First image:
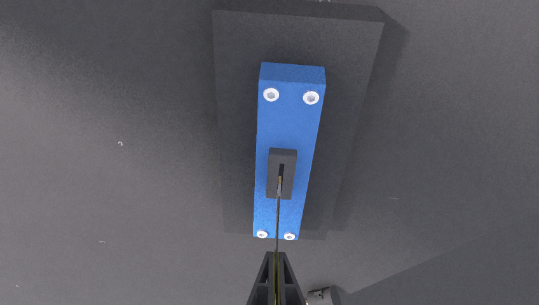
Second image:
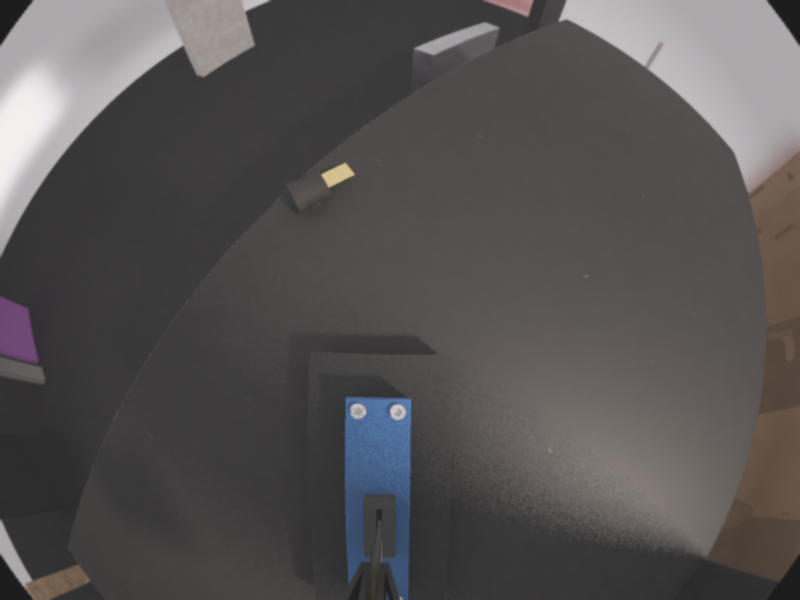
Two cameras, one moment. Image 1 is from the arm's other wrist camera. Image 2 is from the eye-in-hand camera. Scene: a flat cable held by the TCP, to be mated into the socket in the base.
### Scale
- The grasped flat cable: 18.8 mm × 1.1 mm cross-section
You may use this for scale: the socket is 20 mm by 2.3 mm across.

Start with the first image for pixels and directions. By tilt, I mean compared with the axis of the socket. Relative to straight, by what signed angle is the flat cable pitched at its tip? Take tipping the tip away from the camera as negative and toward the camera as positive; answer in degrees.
+14°
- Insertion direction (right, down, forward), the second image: [-0.04, 0.30, 0.95]
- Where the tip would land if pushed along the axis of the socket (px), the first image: (279, 175)
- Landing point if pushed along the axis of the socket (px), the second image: (380, 533)
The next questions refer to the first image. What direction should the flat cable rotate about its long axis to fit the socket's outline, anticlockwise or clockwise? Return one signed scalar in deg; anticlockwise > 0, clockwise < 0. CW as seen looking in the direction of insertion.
0
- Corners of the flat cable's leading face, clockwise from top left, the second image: (378, 520), (381, 520), (381, 561), (379, 561)
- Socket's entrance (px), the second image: (379, 529)
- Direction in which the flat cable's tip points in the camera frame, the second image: [-0.02, 0.53, 0.85]
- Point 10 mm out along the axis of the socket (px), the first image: (279, 194)
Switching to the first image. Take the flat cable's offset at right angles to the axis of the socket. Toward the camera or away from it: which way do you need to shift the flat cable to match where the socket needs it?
Away
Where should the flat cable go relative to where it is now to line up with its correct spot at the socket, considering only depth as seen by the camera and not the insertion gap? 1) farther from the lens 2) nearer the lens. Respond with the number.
1
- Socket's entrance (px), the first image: (280, 178)
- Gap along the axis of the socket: 6.8 mm
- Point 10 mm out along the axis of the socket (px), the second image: (378, 540)
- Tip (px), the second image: (380, 541)
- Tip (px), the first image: (279, 185)
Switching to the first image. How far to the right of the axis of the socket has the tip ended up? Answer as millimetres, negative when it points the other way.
-0.5
